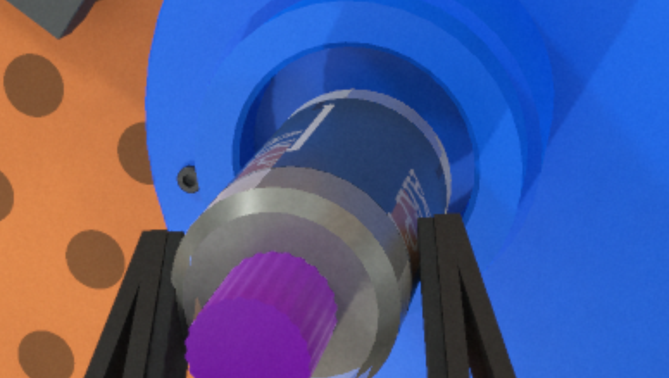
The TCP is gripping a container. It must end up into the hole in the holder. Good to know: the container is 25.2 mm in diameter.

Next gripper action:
It's lined up and straight, so guide it straight in.
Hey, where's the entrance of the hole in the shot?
[353, 165]
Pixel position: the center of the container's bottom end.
[361, 174]
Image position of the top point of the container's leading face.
[362, 100]
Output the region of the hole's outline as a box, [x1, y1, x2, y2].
[238, 49, 473, 277]
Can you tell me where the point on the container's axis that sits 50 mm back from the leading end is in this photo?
[265, 328]
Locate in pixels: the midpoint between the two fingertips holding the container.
[303, 255]
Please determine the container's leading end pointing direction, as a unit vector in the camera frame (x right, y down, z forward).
[0.24, -0.28, 0.93]
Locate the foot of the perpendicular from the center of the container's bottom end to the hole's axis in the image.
[350, 170]
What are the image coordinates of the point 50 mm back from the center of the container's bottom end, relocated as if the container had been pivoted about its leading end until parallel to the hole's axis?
[265, 328]
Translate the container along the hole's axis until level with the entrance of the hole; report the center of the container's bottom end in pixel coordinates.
[363, 170]
